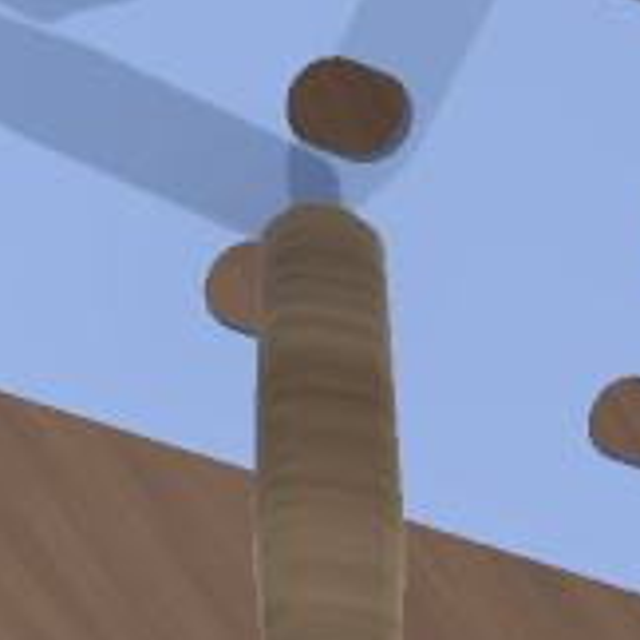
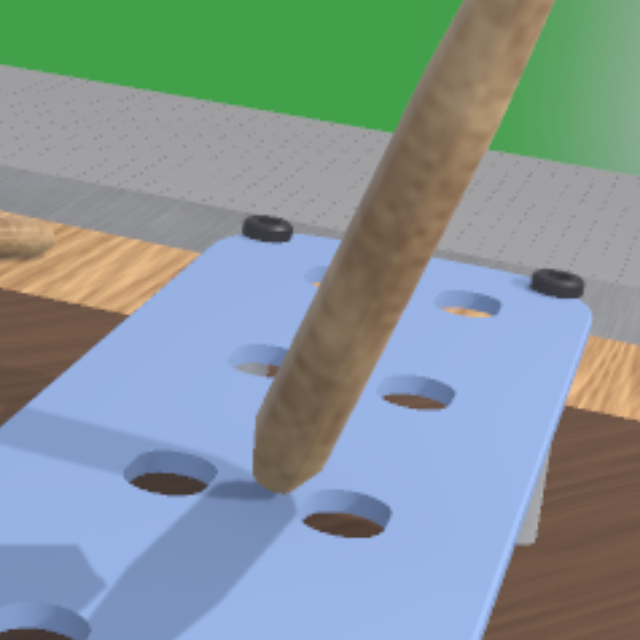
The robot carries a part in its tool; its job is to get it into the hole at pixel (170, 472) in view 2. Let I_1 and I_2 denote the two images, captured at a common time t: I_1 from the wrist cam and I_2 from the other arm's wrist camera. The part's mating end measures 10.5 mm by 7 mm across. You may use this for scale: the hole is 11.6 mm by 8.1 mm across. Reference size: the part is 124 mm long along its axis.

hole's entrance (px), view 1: (349, 110)
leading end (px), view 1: (320, 225)
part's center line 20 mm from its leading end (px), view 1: (324, 361)
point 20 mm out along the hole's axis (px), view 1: (424, 177)
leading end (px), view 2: (273, 472)
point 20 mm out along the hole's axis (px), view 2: (195, 272)
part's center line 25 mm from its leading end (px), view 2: (381, 257)
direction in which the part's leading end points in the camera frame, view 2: [-0.33, 0.84, 0.43]
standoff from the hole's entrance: 1.9 mm
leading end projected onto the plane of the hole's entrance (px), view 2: (271, 491)
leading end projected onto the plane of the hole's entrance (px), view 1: (314, 218)
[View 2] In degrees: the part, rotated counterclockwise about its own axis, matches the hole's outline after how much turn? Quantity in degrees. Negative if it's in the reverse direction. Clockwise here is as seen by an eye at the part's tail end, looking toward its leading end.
-14.3
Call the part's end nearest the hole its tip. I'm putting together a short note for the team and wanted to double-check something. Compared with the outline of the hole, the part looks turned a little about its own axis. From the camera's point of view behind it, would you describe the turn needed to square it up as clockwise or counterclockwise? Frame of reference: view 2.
Clockwise
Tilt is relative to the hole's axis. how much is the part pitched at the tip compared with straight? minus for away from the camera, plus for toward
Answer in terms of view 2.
-12.2°
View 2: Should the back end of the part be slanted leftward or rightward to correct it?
It should be slanted leftward.
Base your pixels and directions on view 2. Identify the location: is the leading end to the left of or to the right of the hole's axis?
right
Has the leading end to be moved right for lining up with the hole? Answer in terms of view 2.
no
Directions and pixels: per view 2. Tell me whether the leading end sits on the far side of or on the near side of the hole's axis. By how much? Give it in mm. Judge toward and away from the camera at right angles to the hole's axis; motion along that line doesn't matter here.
1.0 mm to the near side
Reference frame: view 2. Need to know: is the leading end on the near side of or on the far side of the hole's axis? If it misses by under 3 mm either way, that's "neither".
neither
